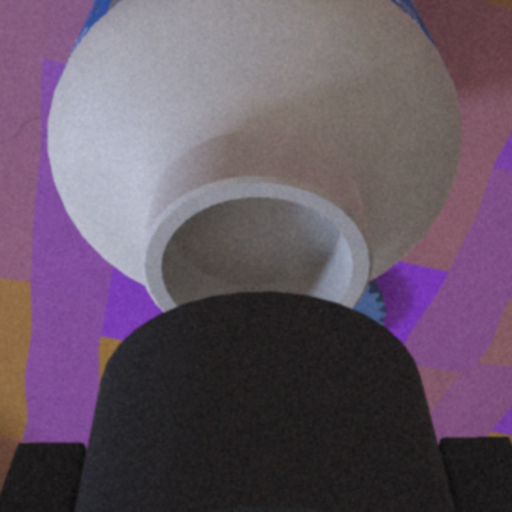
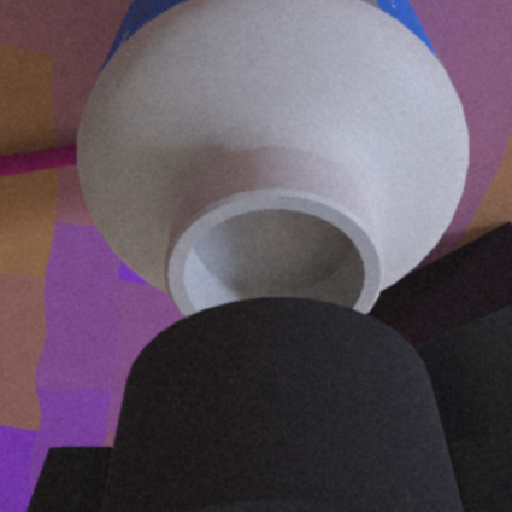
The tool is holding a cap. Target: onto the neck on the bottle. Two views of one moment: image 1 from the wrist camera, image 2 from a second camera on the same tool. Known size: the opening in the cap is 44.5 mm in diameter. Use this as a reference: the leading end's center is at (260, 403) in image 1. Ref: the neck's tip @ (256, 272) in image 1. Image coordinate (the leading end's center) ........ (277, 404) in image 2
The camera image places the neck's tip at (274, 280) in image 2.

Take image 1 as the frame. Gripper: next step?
It's lined up and straight, so slide it straight on.
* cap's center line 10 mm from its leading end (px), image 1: (261, 463)
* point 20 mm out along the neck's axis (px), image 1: (258, 358)
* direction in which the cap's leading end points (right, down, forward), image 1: [0.01, -0.57, 0.82]
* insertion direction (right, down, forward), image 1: [0.01, -0.57, 0.82]
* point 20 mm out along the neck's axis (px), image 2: (276, 361)
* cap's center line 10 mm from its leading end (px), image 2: (278, 461)
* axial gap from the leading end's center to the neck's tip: 28.6 mm
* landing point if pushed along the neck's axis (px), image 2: (274, 280)
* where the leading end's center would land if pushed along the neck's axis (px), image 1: (256, 272)

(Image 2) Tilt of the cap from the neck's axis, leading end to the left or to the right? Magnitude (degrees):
0 deg
